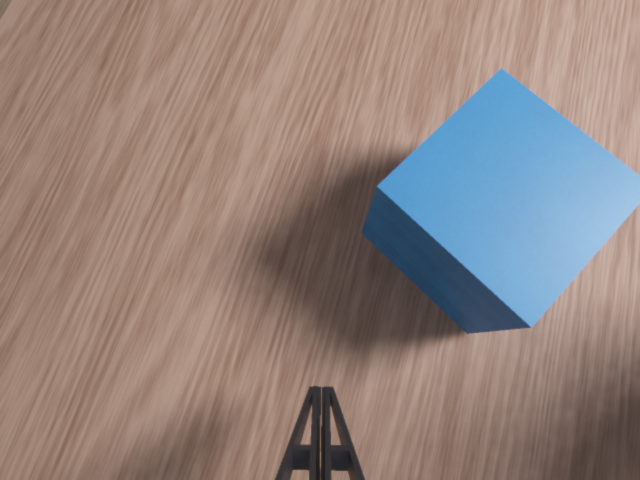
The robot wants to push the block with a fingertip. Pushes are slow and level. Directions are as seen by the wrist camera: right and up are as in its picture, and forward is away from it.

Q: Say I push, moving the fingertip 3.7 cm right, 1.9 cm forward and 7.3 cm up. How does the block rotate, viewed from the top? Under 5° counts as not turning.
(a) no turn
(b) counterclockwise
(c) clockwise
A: c

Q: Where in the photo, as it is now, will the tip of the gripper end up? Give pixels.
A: (416, 182)

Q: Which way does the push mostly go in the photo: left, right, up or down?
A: up

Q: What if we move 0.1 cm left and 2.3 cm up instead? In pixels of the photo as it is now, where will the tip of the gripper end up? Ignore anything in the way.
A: (317, 323)

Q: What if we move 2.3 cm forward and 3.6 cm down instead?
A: (321, 459)
